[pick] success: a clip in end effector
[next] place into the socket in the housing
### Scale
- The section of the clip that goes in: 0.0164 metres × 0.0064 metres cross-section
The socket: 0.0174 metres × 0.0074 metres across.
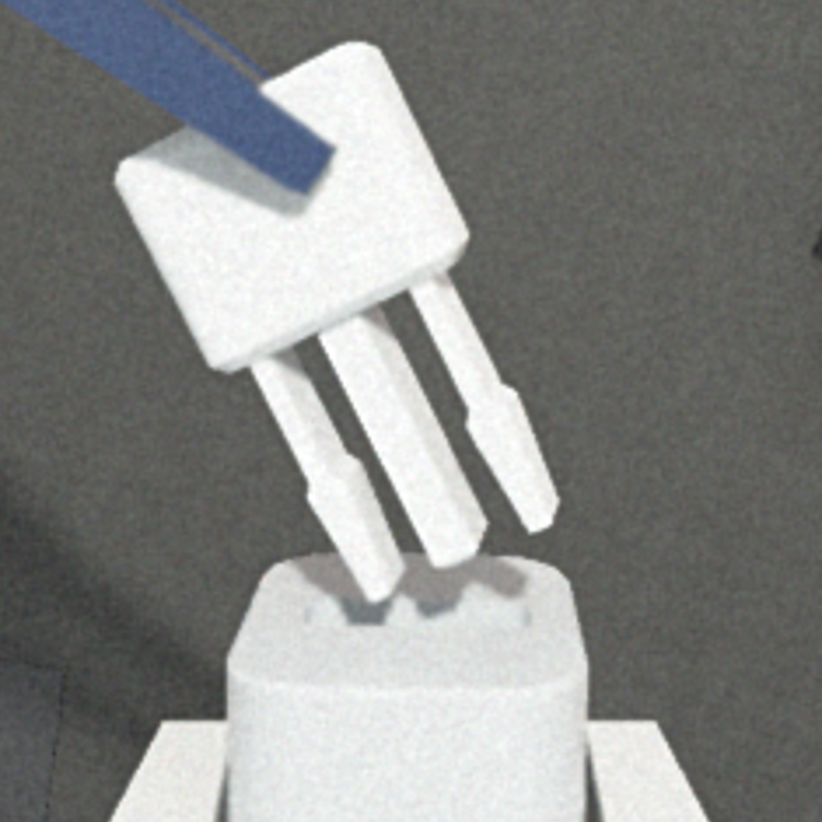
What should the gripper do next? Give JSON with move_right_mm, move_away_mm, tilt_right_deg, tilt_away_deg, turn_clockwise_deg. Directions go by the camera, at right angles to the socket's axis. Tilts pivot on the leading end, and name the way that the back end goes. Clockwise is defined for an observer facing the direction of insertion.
{"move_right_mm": -3.5, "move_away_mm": 3.9, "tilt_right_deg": 27, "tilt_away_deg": -1, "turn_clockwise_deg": -10}
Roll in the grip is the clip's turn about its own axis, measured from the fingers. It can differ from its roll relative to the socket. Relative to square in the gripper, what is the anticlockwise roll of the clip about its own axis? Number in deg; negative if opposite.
-9
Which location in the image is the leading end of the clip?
(465, 550)
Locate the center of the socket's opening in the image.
(418, 613)
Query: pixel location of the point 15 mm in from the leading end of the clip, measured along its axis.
(374, 370)
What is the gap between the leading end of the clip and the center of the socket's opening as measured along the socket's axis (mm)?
6.0
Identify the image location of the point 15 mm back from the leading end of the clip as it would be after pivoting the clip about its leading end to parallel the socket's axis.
(468, 349)
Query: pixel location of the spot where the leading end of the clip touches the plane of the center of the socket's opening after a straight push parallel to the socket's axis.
(463, 628)
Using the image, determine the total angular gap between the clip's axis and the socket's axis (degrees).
27
